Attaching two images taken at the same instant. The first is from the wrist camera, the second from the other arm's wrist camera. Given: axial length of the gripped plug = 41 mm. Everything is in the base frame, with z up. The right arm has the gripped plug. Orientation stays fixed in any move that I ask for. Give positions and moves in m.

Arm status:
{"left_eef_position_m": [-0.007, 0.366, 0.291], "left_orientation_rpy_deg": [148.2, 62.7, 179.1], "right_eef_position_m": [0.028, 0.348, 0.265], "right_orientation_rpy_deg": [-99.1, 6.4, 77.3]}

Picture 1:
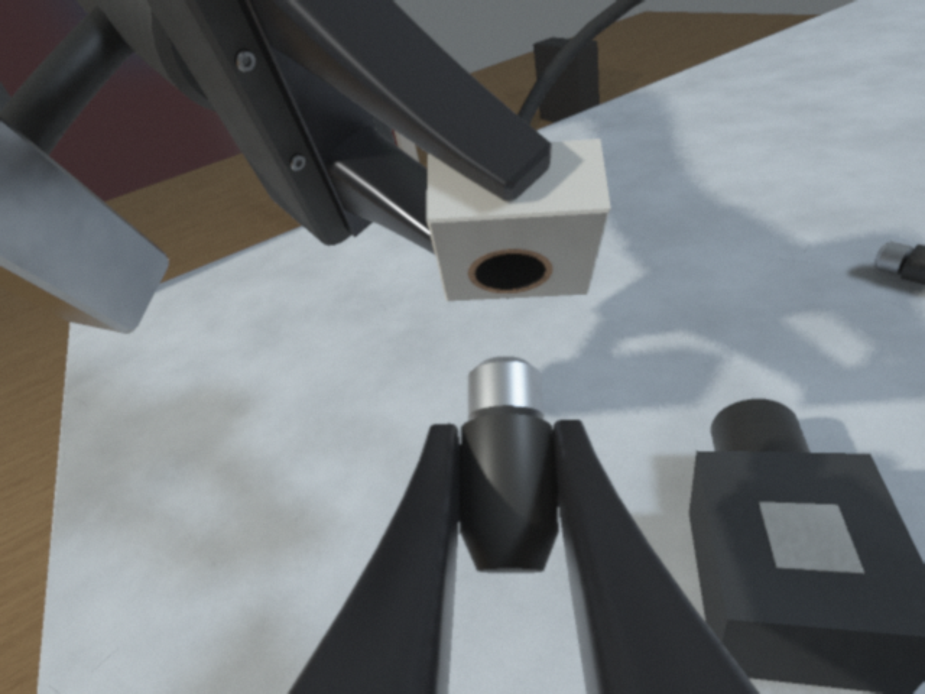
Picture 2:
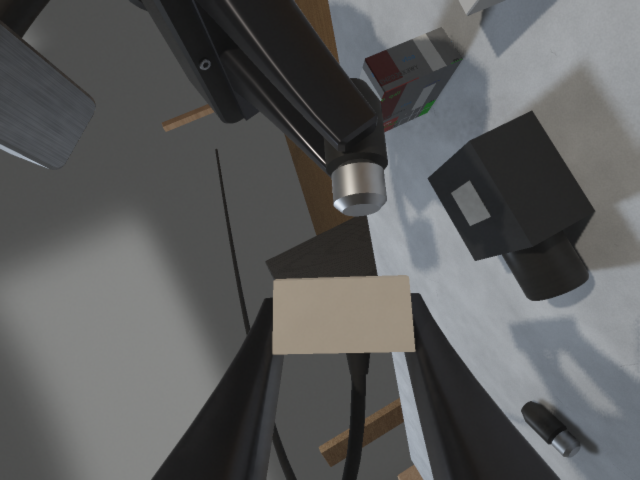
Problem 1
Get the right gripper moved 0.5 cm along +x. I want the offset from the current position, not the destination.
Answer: [0.005, 0.000, 0.000]

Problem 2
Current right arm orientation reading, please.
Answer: [-99.1, 6.4, 77.3]
